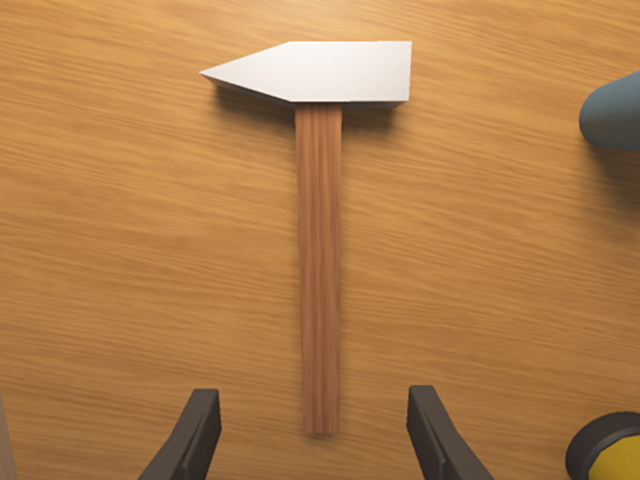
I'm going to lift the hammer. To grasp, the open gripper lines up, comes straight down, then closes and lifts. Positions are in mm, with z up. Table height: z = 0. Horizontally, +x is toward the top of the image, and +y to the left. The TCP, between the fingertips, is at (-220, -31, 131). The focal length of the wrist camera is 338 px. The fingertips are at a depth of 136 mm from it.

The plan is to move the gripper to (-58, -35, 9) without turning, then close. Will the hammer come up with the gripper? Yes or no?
No

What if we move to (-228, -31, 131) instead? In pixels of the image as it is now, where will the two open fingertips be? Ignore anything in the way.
(222, 427) and (405, 424)

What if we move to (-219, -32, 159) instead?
(200, 469) and (433, 465)

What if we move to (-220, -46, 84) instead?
(273, 345) and (412, 343)

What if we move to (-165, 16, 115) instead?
(106, 265) and (291, 264)
